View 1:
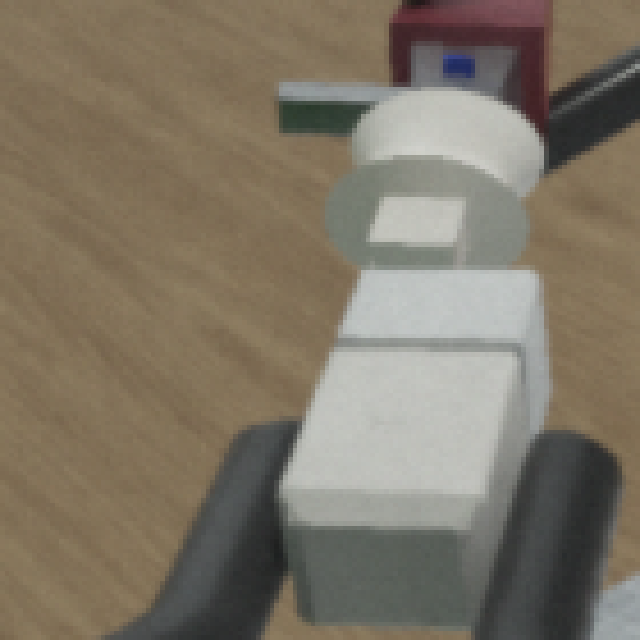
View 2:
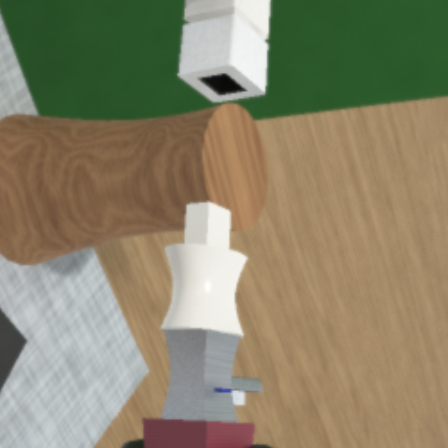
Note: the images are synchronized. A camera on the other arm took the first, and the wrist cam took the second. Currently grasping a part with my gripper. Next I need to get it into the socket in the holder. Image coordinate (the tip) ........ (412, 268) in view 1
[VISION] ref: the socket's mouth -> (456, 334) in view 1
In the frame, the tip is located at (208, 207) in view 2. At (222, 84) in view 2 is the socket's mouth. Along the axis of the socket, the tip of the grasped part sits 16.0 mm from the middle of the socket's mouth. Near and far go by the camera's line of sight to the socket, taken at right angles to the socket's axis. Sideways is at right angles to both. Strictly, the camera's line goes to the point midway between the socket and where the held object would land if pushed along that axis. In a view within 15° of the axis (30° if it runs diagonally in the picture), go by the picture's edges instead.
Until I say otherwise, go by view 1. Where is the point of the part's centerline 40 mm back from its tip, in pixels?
(481, 40)
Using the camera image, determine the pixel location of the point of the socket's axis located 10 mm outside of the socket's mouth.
(480, 252)
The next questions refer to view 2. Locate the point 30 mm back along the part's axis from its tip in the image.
(199, 418)
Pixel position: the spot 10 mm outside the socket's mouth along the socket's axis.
(218, 151)
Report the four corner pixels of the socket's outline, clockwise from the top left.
(199, 78), (225, 74), (245, 90), (220, 94)
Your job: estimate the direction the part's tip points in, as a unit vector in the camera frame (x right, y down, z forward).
[0.00, -0.96, 0.30]
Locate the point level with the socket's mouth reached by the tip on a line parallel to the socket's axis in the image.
(215, 104)
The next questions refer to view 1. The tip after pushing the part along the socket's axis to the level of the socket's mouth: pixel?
(367, 396)
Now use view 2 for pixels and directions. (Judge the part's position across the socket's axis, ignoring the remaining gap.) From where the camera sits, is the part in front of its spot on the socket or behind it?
behind
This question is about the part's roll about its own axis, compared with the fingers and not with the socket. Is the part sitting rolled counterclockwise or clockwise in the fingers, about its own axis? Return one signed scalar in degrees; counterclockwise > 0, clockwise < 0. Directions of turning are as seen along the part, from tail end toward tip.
+21
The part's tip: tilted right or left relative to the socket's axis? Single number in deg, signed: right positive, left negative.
0
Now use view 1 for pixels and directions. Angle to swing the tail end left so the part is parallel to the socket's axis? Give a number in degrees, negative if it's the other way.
-1
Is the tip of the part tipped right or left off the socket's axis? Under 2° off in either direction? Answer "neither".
neither
